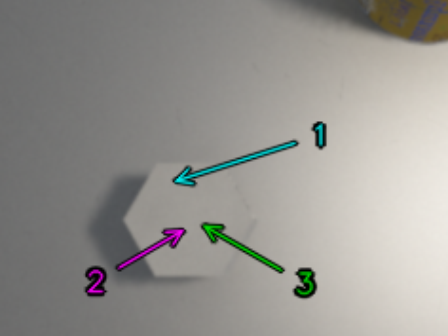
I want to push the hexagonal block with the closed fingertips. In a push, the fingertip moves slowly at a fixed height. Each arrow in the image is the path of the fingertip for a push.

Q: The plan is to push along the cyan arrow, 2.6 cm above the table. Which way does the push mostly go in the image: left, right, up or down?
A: left

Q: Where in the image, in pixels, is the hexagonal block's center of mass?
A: (195, 221)

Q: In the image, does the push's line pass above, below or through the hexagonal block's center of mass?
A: Above it

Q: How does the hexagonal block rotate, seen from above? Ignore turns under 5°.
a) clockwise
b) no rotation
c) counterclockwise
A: c
